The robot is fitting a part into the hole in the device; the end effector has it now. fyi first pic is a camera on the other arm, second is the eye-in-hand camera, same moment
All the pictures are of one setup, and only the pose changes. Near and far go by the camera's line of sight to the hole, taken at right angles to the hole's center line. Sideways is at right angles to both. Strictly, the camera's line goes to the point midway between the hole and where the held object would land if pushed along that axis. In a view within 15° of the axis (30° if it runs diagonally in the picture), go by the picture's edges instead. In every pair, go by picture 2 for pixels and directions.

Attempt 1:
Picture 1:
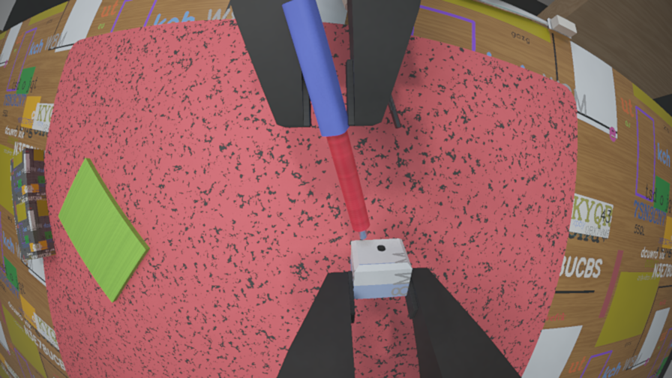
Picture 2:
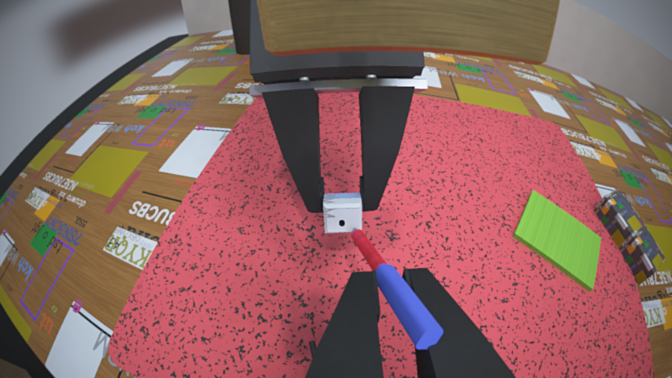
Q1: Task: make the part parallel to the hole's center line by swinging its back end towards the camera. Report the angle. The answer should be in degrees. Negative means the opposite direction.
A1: -5.1

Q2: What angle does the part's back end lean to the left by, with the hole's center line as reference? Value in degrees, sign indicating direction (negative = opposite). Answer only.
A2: -13.7
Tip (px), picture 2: [354, 230]
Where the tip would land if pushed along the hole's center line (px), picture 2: [354, 226]

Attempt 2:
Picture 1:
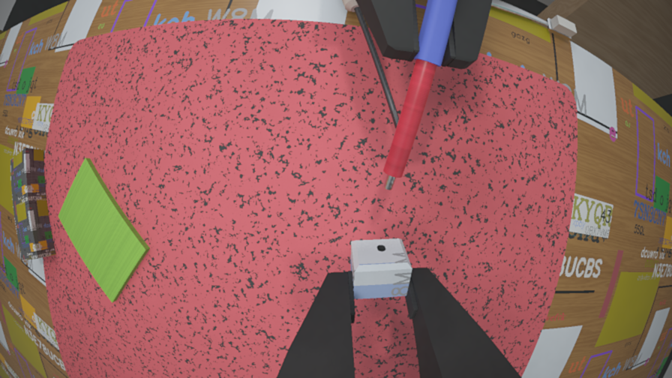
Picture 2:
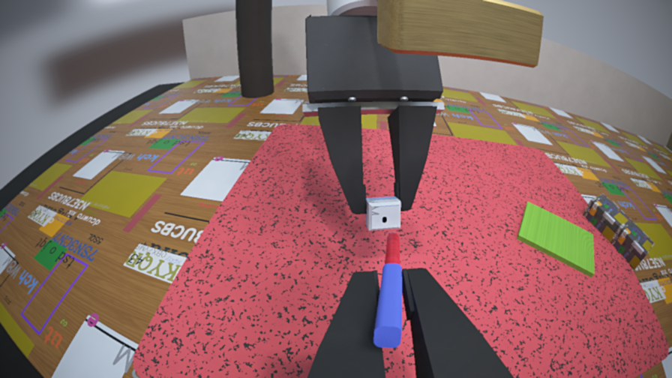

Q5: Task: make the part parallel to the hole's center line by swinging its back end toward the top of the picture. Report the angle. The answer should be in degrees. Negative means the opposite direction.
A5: 1.2

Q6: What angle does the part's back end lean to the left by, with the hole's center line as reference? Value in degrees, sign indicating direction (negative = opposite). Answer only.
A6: 14.6
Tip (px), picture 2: [393, 234]
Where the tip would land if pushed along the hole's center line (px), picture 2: [383, 221]

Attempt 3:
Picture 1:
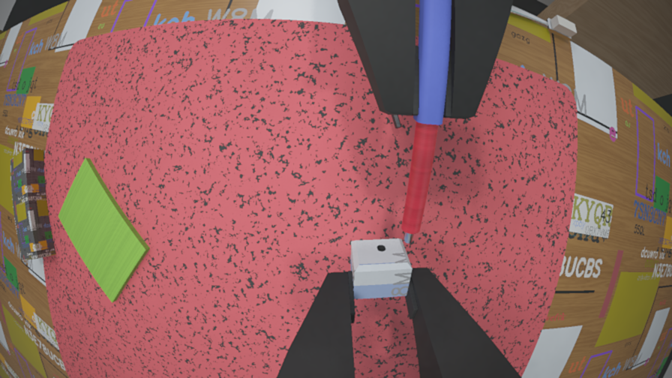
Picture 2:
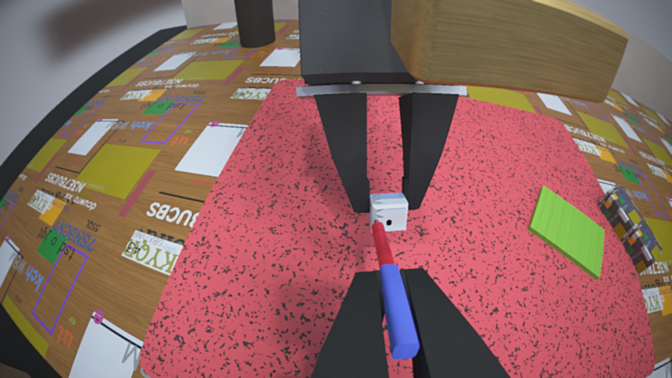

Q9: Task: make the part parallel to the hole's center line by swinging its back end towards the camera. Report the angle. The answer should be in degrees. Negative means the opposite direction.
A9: -2.7

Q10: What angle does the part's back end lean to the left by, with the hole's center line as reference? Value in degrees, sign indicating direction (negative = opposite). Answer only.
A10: 0.9
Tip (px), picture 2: [376, 222]
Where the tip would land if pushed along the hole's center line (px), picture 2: [374, 215]

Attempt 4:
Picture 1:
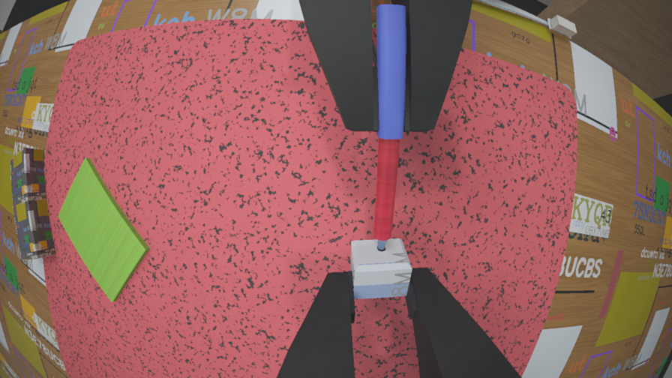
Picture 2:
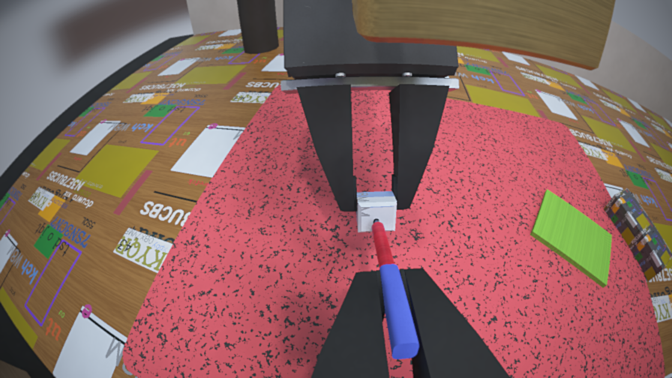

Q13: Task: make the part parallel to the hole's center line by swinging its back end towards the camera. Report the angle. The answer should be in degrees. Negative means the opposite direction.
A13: -0.2

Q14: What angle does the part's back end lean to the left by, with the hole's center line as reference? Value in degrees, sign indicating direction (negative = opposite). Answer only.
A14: -0.1
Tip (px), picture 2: [376, 222]
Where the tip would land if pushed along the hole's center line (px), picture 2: [376, 222]

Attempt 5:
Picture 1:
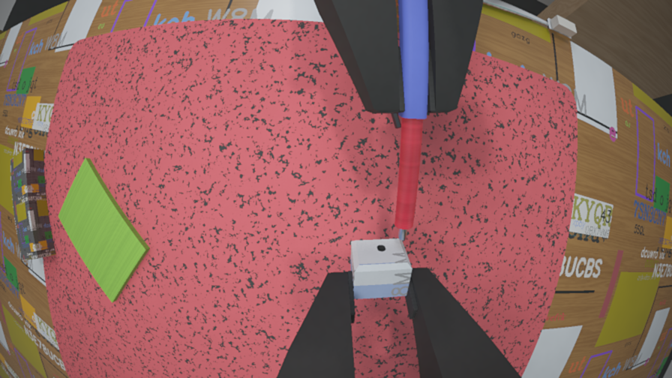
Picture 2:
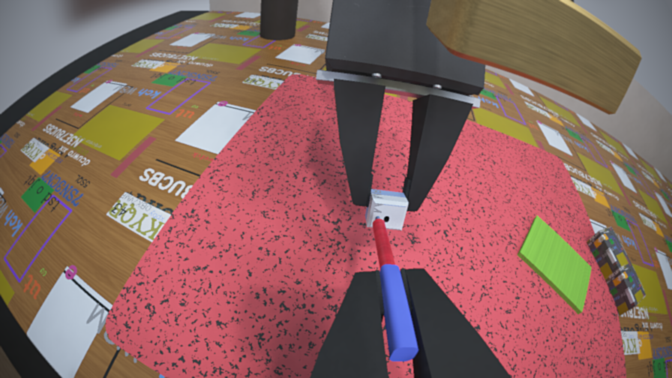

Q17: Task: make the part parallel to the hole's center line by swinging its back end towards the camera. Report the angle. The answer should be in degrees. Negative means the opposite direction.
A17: 2.3

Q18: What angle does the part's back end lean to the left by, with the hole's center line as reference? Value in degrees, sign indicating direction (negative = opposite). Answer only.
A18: 1.2
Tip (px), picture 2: [377, 218]
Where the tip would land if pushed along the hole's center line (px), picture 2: [375, 213]

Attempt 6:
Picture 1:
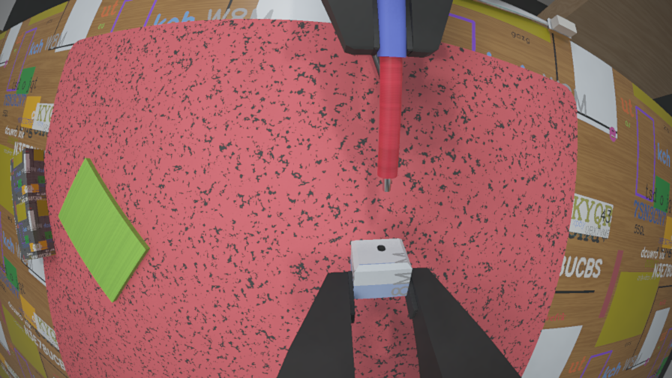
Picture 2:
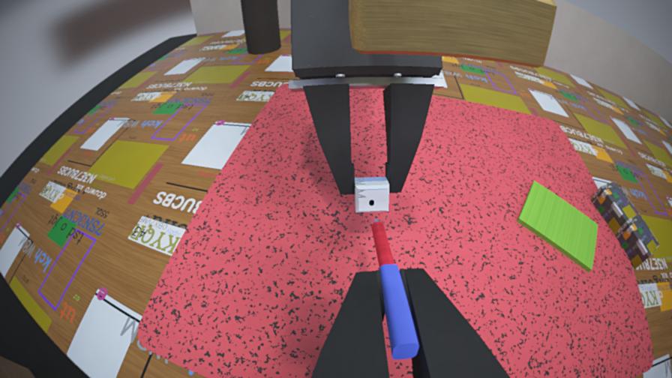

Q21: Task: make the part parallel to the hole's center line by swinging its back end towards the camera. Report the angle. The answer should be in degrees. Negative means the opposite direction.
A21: 0.0

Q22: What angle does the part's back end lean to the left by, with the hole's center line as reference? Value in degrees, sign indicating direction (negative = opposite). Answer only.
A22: 0.0
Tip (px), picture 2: [376, 222]
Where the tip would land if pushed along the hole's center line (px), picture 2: [371, 202]
